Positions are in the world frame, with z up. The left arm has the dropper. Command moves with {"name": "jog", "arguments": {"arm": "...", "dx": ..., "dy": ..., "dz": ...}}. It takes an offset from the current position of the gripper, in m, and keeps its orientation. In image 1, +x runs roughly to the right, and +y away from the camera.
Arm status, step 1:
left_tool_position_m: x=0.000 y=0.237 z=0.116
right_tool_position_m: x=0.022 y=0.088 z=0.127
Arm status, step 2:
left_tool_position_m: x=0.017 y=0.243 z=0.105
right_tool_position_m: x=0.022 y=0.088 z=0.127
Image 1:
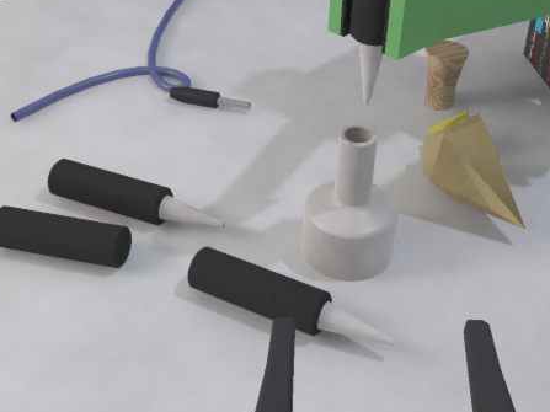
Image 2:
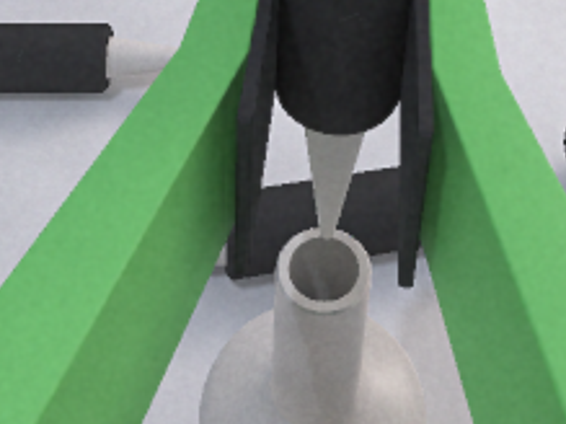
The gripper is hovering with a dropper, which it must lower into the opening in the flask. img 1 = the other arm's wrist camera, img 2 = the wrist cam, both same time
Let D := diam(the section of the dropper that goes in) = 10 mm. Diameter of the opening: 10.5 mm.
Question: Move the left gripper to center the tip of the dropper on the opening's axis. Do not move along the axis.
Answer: {"name": "jog", "arguments": {"arm": "left", "dx": -0.002, "dy": -0.003, "dz": 0.000}}

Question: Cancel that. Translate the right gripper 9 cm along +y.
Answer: {"name": "jog", "arguments": {"arm": "right", "dx": 0.000, "dy": 0.090, "dz": 0.000}}
